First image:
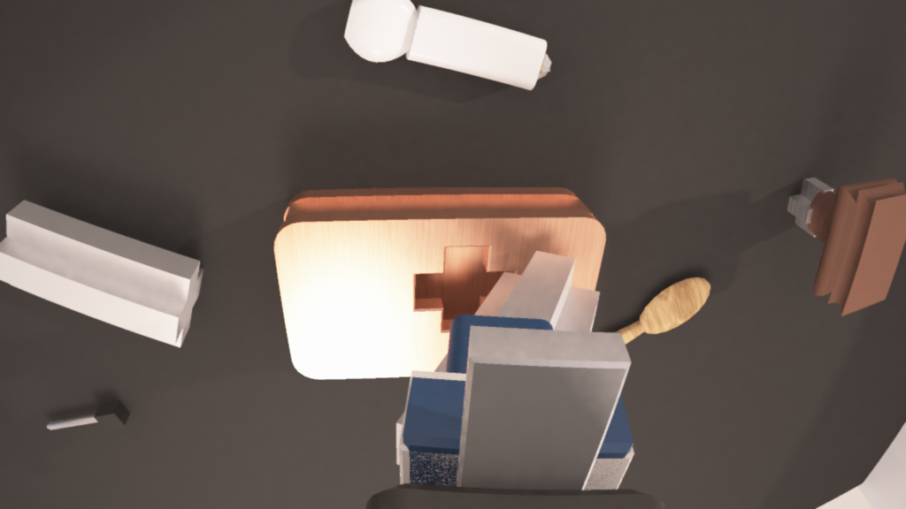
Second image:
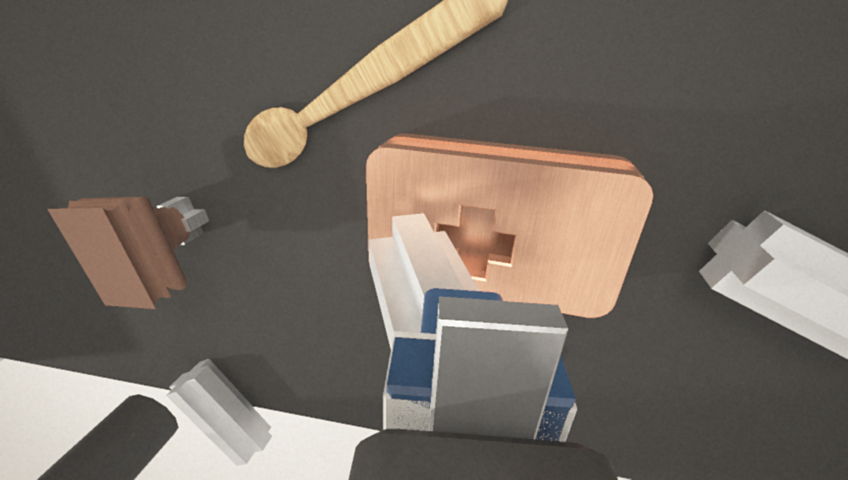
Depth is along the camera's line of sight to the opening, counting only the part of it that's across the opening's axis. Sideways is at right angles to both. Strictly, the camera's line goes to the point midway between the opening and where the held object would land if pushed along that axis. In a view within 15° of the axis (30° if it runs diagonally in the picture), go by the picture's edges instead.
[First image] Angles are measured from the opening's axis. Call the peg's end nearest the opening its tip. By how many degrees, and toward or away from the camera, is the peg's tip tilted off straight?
18 degrees, away from the camera.
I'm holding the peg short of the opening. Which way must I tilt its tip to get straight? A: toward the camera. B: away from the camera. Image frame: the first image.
A
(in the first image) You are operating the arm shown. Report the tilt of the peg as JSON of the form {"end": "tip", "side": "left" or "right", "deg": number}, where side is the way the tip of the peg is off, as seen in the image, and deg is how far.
{"end": "tip", "side": "right", "deg": 24}
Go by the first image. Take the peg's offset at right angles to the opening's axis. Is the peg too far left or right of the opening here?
right
